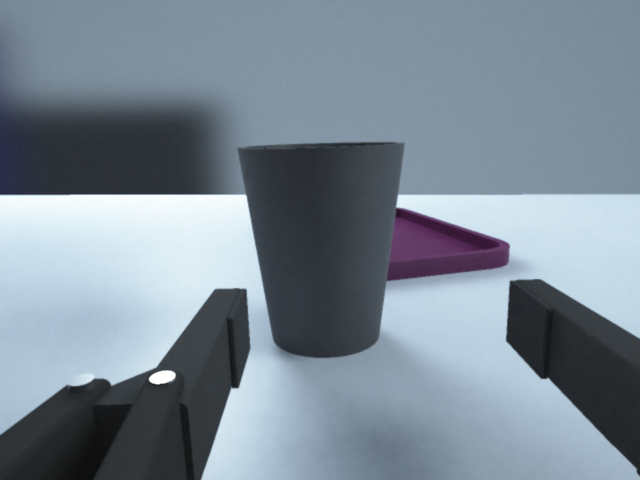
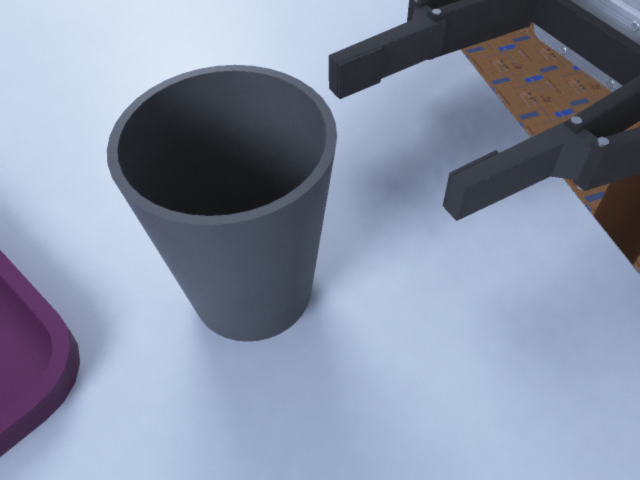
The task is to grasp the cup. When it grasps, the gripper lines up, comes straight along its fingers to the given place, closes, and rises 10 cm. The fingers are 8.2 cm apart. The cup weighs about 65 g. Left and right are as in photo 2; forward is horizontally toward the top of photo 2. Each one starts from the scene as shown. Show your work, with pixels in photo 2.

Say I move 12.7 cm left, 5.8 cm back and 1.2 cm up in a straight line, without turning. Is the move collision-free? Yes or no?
Path of the gripper's tip: (388, 132) to (65, 219)
Height above the table: 4.2 cm to 5.4 cm
After 5.7 cm, a finger hits the cup at (322, 213).
Answer: No

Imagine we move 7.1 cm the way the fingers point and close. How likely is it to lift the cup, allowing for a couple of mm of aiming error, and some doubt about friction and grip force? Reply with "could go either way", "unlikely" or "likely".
Open fingertips: (206, 137) and (296, 263)
Their height above the table: 4.2 cm
Way in: a finger hits the cup at (316, 238).
Answer: unlikely
